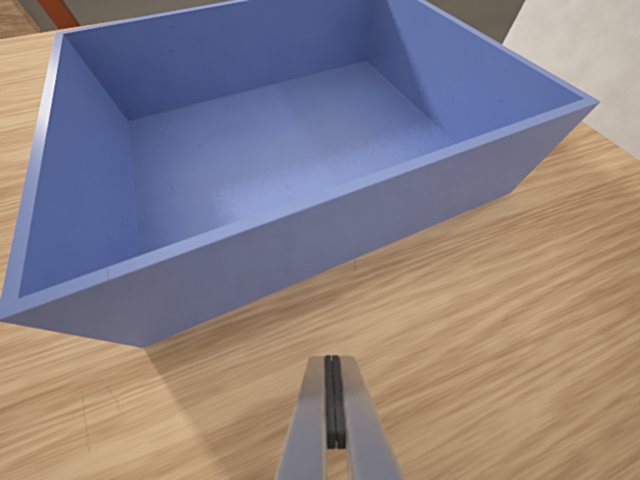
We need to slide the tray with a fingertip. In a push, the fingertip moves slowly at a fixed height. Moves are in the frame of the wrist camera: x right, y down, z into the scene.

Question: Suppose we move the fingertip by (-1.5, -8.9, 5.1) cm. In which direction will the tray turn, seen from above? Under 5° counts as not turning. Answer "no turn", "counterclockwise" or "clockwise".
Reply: no turn

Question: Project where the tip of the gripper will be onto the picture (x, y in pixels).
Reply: (301, 160)

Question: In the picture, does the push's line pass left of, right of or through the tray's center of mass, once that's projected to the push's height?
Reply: Through it
